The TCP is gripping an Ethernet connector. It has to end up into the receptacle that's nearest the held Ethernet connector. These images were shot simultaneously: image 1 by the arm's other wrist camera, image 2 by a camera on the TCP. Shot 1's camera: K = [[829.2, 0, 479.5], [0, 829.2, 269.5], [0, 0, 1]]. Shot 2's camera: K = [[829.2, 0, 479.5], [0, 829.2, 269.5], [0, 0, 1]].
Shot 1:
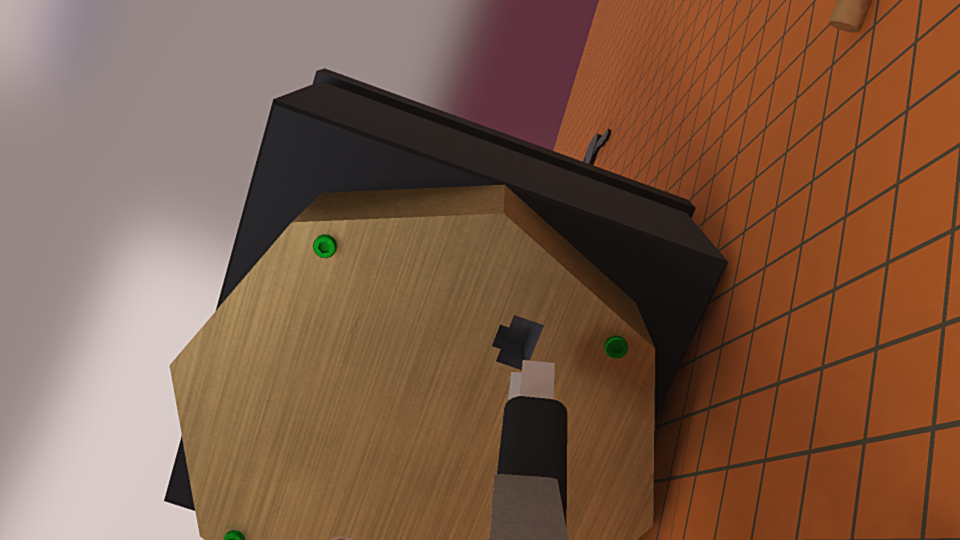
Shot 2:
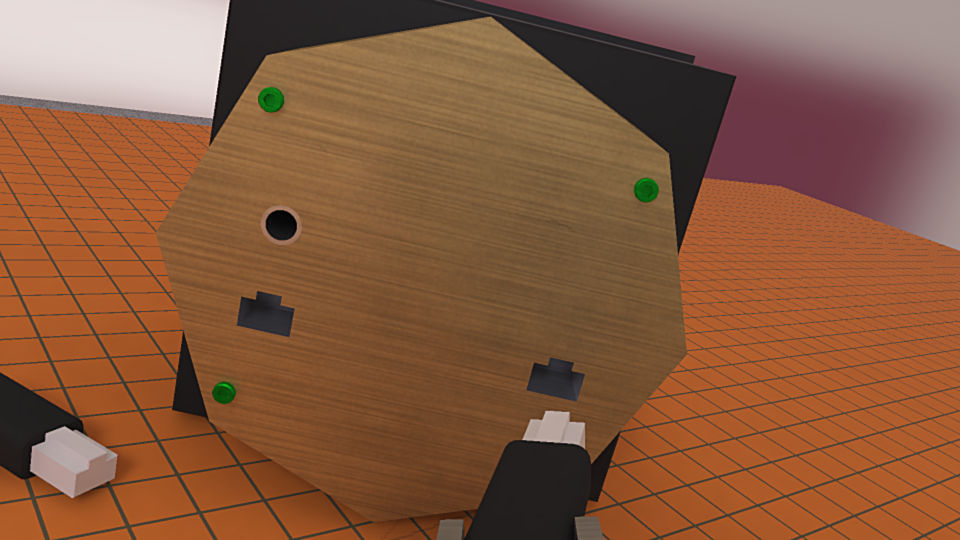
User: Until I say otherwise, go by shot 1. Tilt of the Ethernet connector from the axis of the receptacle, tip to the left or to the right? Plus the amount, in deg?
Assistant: right, 4°

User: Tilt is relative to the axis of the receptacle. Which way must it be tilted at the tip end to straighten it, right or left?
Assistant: left

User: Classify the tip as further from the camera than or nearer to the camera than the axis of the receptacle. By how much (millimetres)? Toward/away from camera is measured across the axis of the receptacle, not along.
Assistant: further, 1.4 mm

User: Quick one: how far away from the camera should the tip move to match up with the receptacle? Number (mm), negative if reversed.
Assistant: -1.4

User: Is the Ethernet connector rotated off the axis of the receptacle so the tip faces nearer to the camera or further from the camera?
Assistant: nearer

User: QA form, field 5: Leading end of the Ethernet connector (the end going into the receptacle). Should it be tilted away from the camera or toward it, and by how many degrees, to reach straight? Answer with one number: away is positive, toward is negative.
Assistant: 12°

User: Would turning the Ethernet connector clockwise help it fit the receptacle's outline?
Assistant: Yes.

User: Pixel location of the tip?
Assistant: (536, 383)

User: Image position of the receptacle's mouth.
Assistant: (519, 343)

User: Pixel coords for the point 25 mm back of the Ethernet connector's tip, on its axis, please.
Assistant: (531, 466)

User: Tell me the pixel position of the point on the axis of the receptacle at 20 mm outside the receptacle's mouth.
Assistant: (520, 380)

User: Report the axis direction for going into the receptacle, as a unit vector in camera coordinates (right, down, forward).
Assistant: [0.04, -0.30, 0.95]

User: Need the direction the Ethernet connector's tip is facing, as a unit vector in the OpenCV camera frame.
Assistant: [0.10, -0.50, 0.86]

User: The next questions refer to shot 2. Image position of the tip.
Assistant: (558, 434)

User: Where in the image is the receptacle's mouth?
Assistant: (555, 382)

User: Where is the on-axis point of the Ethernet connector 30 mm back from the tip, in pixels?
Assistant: (534, 508)

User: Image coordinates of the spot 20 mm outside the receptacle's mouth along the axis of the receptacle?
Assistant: (562, 422)

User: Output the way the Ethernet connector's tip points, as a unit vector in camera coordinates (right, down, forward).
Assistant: [0.23, -0.26, 0.94]

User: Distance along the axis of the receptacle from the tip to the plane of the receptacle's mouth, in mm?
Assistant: 18.8 mm

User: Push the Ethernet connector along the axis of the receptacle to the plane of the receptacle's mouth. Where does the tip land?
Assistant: (551, 395)

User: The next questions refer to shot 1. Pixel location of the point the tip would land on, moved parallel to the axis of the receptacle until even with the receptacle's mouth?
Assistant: (534, 348)

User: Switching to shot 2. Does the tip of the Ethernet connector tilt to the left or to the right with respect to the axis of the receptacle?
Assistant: right

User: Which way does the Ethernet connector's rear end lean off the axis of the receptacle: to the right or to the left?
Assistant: left

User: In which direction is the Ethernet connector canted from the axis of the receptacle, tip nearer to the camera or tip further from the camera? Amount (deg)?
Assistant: further, 4°

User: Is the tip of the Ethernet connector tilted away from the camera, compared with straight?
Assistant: Yes
